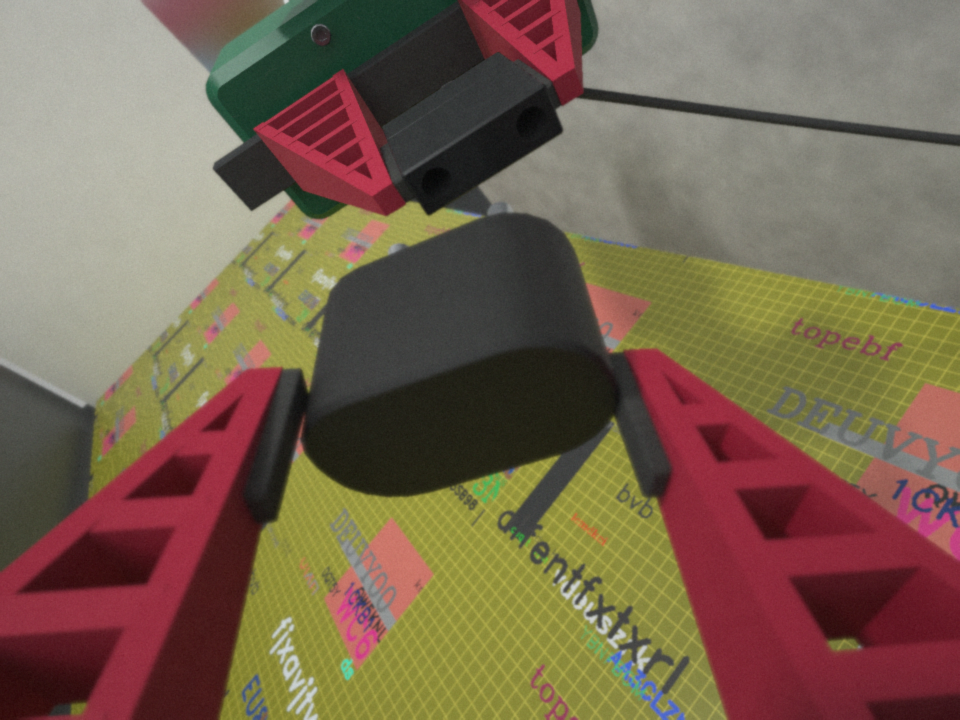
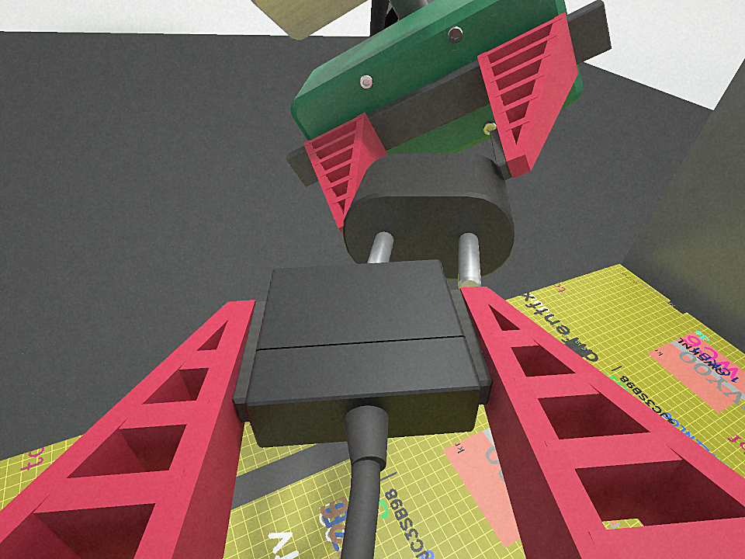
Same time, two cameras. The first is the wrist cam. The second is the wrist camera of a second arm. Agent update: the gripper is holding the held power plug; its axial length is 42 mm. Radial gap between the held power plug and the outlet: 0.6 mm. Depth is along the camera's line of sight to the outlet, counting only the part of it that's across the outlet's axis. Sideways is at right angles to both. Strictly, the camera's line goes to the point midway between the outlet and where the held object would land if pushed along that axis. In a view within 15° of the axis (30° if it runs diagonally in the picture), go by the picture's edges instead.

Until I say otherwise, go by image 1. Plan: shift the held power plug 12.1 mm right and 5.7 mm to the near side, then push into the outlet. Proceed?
Not yet. Swing the held power plug's back end 13° right, pivoting on its leading end. Twist it 3° counterclockwise, as seen from its back end. Then make that move, and guide it straight in.
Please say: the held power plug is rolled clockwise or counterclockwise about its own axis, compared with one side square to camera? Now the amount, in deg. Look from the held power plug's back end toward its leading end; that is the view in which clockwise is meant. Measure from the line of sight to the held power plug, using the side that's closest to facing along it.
23° counterclockwise
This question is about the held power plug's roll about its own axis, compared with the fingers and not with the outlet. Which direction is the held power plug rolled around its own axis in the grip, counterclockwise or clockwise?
counterclockwise
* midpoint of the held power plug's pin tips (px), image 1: (449, 232)
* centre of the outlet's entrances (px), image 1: (484, 153)
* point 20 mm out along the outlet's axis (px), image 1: (520, 200)
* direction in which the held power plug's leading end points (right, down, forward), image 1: [-0.08, -0.72, 0.69]
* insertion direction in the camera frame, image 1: [-0.27, -0.61, 0.75]
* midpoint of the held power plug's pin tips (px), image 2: (420, 285)
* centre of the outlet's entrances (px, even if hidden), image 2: (358, 284)
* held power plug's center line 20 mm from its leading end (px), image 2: (426, 233)
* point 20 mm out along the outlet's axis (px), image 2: (354, 226)
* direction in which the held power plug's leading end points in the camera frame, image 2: [-0.15, 0.58, -0.80]
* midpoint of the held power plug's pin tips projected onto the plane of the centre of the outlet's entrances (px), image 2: (424, 305)
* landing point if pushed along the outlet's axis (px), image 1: (442, 217)
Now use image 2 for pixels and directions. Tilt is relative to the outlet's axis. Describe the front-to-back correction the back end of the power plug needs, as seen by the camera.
Leaning toward the camera
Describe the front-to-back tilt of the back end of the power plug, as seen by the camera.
Leaning away from the camera
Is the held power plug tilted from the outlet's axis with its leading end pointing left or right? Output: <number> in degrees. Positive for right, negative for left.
-13
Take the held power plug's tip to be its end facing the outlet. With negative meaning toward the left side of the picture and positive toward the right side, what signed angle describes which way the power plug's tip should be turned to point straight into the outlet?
+13°
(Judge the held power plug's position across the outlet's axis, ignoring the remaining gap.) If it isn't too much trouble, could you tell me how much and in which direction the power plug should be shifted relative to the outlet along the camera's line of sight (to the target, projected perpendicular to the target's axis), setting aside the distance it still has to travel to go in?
7.3 mm toward the camera
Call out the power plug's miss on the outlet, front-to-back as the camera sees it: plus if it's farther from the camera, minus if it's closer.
+7.3 mm
